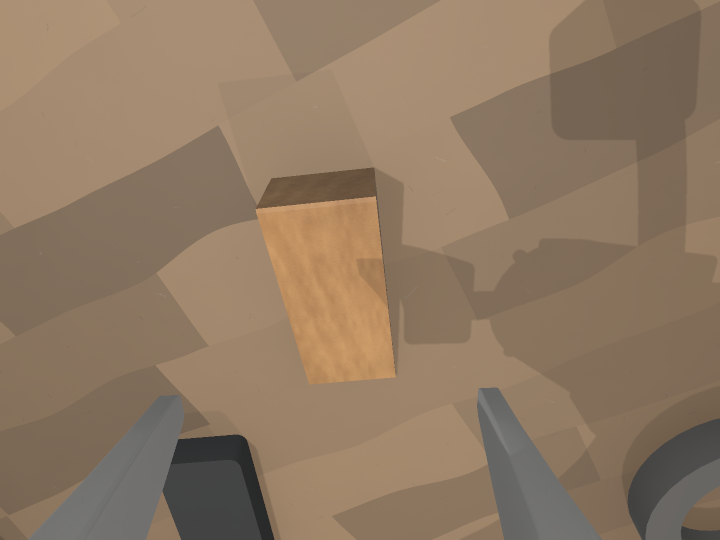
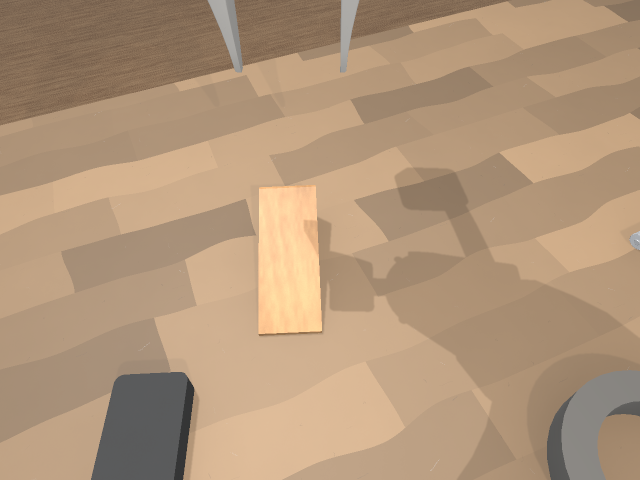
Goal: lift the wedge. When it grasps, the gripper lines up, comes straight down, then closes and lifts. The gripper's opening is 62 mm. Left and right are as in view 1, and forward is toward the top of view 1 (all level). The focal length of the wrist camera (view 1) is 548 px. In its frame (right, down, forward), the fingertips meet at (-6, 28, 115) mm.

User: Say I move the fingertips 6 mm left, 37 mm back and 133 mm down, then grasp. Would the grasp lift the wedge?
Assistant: Yes

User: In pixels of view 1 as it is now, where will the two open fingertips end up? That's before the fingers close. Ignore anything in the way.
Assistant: (266, 274) and (402, 270)

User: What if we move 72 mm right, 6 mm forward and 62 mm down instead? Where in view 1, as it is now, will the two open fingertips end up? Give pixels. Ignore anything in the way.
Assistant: (475, 255) and (679, 249)
